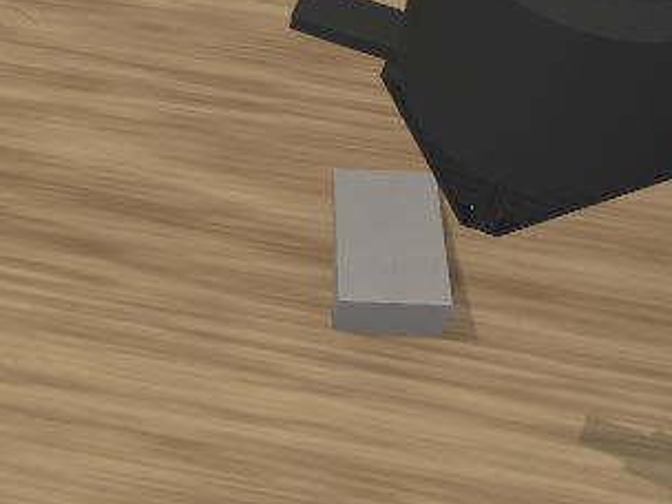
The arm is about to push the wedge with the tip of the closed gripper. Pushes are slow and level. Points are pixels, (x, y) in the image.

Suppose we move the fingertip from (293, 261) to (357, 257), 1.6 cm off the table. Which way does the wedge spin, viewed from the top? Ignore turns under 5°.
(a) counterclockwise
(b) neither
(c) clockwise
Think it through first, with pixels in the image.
In the image, it goes mostly right.
The center of mass is at (388, 261). Projected to the push's height, it's at (389, 255).
The push's line passes through the center of mass.
Pushing right, through the center of mass, slides it with almost no turn.
Answer: b
